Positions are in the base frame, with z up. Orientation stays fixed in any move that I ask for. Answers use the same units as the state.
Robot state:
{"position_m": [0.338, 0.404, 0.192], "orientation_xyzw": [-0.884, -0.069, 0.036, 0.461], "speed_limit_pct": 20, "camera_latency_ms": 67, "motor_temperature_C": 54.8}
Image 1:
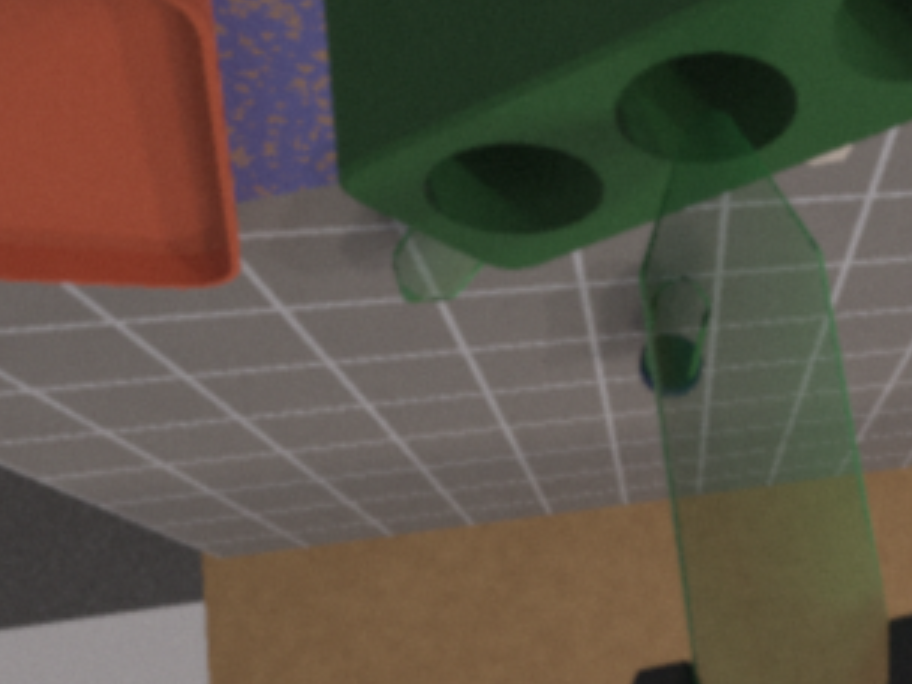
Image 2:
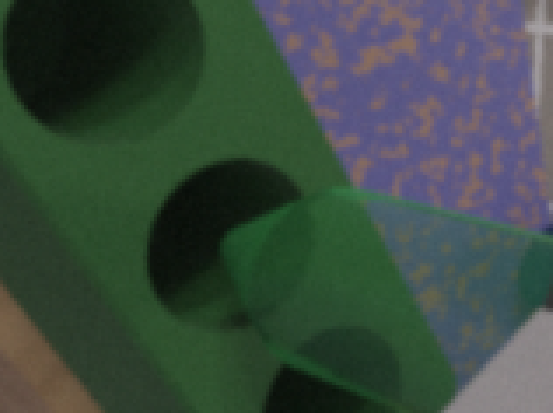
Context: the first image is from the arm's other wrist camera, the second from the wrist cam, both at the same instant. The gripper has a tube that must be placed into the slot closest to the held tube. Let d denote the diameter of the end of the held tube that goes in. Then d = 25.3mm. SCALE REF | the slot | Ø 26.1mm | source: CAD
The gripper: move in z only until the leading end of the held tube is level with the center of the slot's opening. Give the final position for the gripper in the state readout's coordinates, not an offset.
[0.338, 0.404, 0.190]

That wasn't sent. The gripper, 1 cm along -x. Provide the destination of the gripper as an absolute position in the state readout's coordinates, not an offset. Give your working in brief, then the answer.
Now at [0.338, 0.404, 0.192]
Move by [-0.010, 0.000, 0.000]
x: 0.338 - 0.010 = 0.328
y: 0.404 + 0.000 = 0.404
z: 0.192 + 0.000 = 0.192
Answer: [0.328, 0.404, 0.192]
